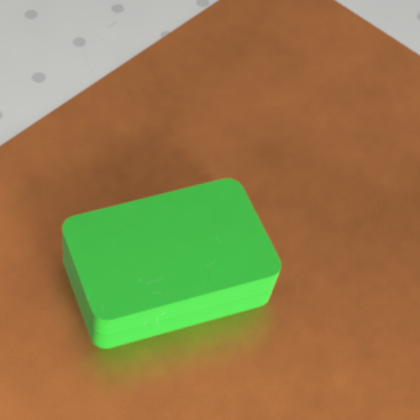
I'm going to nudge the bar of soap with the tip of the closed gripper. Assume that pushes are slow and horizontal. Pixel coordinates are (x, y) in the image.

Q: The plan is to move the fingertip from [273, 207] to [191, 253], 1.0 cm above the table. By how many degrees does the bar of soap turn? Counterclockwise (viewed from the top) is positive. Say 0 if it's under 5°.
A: 0
